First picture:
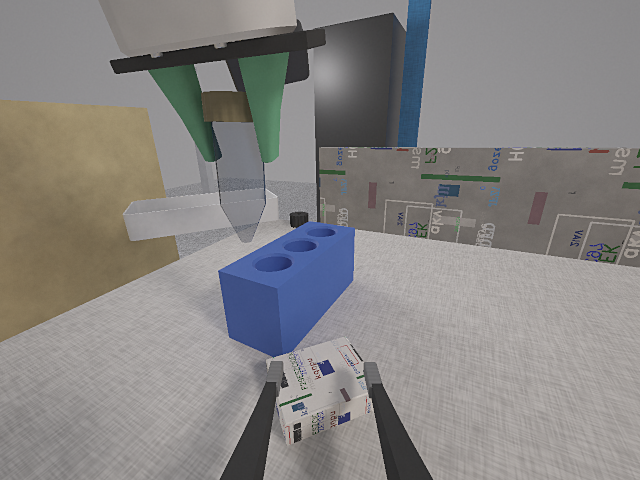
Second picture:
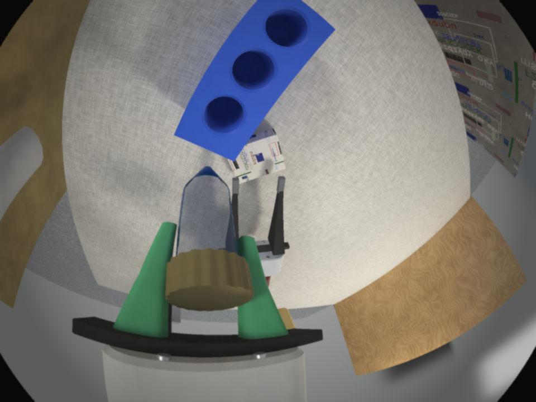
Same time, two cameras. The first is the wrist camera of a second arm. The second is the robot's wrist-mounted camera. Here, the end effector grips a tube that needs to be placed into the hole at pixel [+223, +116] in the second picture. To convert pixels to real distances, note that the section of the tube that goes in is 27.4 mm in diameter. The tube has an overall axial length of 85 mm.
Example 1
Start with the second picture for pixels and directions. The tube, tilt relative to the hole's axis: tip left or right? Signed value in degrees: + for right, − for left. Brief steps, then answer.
Tip at (207, 170)
50 mm back along its center line: (206, 230)
If it were straight, that would be at (201, 229)
The difference has a component of 4.5 px right
At about 2.06 px/mm, that's 4.5 / 2.06 = 2.2 mm
Its back end leans asin(2.2 / 50) = 3° that way, so its tip points left
Final answer: -3
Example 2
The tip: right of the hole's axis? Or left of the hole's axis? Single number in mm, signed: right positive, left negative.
-7.3
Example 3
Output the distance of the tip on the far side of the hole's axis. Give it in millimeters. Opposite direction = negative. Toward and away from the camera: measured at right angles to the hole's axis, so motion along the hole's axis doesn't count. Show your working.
The second picture: tip at (207, 170), hole at (223, 116)
The first picture: tip at (246, 240), hole at (273, 261)
Let g be the gap along the axis, d the offset away from the second picture's camera, and s the offset to the right in the second picture
s ≈ -7.3 mm
In the second picture it looks 36.0 mm out along the axis: 0.3 g + 0.95 d + 0.08 s = 36.0
In the first picture it looks 15.2 mm out along the axis: 0.9 g - 0.41 d - 0.13 s = 15.2
Solving: g = 29.2 mm, d = 29.3 mm
Final answer: 29.3
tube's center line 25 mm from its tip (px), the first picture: (243, 203)
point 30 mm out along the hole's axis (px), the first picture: (270, 225)
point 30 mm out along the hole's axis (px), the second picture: (223, 131)
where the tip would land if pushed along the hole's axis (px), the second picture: (210, 150)
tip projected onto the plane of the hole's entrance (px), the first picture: (251, 280)
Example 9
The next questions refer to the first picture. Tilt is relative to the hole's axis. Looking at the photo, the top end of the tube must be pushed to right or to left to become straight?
left
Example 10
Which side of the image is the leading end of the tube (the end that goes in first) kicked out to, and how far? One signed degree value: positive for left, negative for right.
2°
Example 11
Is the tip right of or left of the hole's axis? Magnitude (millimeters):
17.1 mm left
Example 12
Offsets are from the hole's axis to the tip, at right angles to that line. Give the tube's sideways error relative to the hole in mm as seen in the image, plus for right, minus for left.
-17.1 mm
